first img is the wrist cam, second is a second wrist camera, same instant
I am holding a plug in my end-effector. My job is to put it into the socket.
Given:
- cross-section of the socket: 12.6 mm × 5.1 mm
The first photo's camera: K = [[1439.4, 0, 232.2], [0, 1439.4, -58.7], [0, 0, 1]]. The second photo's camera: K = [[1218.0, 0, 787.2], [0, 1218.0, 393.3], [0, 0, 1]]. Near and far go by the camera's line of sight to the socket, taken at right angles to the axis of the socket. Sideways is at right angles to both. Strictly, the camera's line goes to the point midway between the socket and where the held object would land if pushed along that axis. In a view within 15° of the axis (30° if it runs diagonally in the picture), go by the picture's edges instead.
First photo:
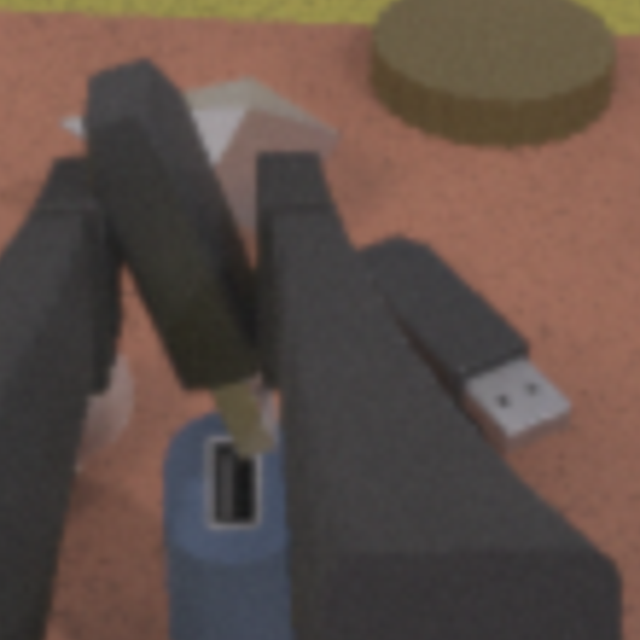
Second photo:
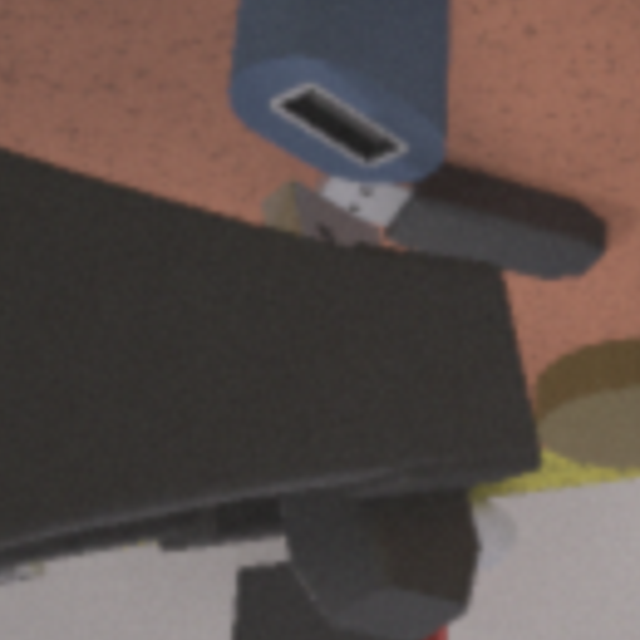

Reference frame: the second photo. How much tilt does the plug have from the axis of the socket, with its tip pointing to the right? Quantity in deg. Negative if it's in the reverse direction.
-11
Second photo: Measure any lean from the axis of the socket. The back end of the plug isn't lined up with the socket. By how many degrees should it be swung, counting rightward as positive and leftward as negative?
-11°
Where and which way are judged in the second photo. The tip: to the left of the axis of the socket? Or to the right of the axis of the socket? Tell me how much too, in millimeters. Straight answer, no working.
left, 1.2 mm
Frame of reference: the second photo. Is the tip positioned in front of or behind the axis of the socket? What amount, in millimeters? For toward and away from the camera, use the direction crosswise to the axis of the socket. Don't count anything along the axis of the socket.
behind, 2.9 mm
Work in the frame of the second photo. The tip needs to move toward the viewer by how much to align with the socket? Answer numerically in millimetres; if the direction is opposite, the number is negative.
2.9
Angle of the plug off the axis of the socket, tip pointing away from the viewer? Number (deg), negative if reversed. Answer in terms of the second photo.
13
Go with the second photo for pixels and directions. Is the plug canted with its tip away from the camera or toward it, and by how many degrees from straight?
Tip away from the camera, 13°
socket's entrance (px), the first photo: x=233, y=481
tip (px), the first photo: x=257, y=416
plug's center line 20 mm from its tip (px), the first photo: x=201, y=287
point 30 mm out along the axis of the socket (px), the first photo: x=227, y=279
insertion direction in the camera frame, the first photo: [0.02, 0.90, 0.44]
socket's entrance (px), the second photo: x=341, y=126
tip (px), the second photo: x=322, y=214
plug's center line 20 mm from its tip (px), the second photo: x=352, y=367
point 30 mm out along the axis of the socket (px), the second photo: x=321, y=387
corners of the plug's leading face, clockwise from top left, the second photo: x=259, y=200, x=291, y=175, x=380, y=227, x=350, y=249
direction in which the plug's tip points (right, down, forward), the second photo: [-0.33, -0.80, 0.49]
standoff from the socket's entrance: 9.2 mm
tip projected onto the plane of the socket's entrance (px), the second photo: x=327, y=140
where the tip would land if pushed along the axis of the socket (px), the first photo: x=258, y=474
